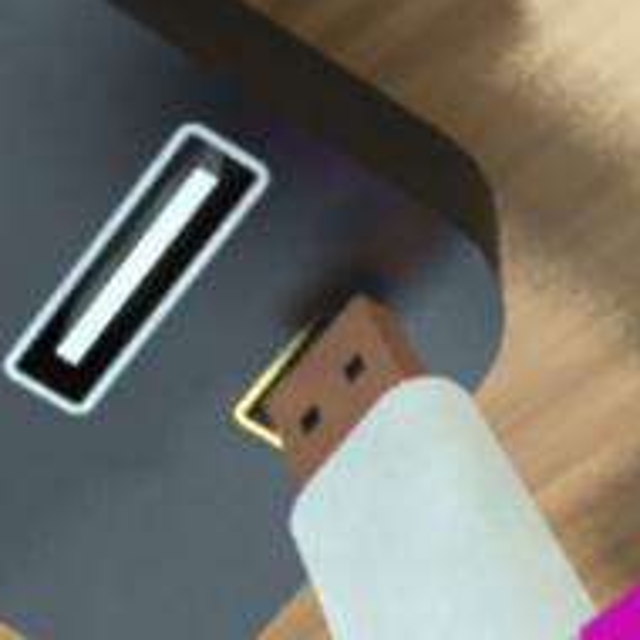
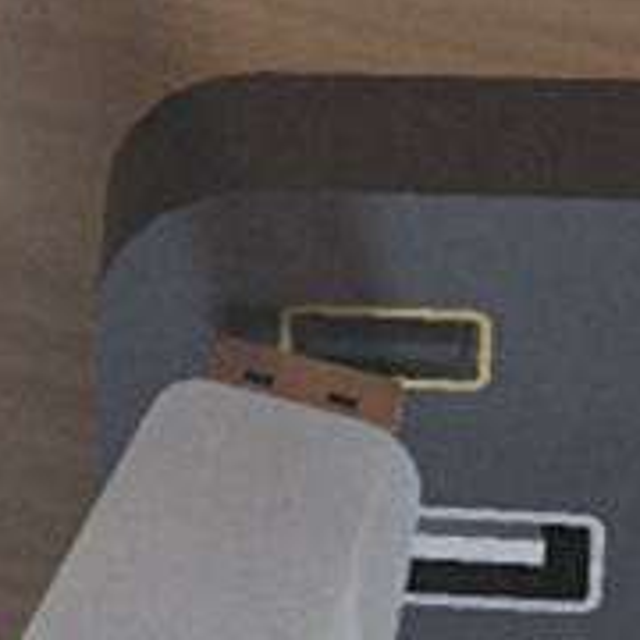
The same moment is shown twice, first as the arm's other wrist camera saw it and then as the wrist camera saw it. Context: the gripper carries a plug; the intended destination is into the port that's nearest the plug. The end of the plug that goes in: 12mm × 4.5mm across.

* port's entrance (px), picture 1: (306, 380)
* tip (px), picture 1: (329, 358)
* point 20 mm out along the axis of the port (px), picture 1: (284, 561)
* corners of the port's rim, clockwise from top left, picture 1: (324, 314), (374, 345), (289, 444), (240, 414)
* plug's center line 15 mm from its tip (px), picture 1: (394, 490)
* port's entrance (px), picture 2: (384, 346)
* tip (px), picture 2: (308, 390)
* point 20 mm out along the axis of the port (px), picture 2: (414, 587)
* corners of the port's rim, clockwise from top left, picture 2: (289, 311), (481, 318), (479, 382), (289, 374)
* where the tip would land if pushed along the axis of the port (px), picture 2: (305, 355)
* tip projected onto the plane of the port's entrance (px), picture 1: (332, 332)
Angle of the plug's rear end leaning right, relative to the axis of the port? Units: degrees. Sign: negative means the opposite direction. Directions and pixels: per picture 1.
+22.0
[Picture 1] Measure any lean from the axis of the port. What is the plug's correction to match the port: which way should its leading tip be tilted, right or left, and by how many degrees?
Right, 22.0 degrees
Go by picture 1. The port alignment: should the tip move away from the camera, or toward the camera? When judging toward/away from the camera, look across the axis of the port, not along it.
away
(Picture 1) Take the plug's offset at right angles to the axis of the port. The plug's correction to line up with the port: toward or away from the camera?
Away
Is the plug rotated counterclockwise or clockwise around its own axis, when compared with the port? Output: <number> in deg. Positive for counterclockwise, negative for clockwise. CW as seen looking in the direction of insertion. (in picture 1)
-7.1
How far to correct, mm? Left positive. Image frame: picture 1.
2 mm
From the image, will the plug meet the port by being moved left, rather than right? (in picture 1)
Yes
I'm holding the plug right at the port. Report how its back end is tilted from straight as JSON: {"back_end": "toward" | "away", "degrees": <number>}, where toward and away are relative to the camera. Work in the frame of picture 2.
{"back_end": "toward", "degrees": 20.3}
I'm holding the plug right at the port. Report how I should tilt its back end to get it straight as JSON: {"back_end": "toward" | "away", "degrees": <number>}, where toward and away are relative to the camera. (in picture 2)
{"back_end": "away", "degrees": 20.3}
